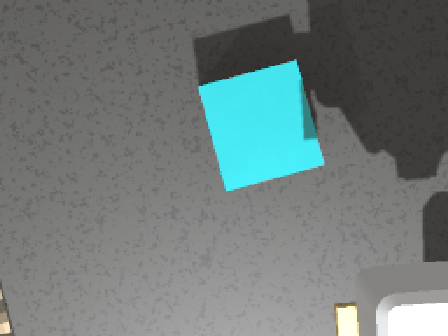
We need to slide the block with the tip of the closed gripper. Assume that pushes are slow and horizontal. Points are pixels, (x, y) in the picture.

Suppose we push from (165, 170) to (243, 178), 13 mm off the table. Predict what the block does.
It slides, and turns counterclockwise by about 35° (seen from above).
